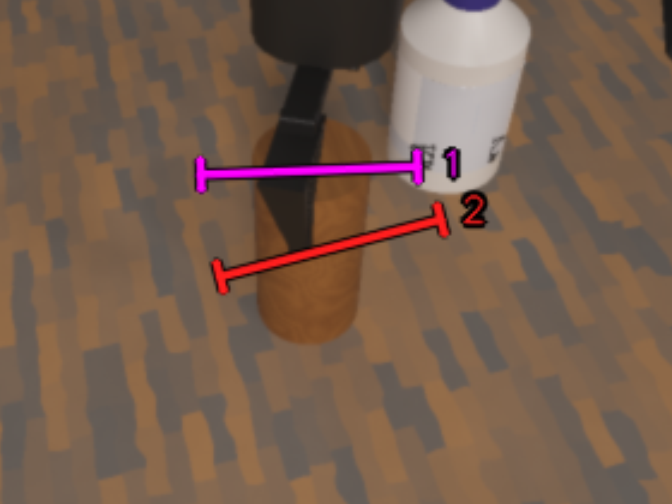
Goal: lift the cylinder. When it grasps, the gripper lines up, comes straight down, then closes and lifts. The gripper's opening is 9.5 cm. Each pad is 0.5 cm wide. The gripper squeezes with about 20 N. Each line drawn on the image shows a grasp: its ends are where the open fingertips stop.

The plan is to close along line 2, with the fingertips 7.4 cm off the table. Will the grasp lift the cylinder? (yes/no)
no
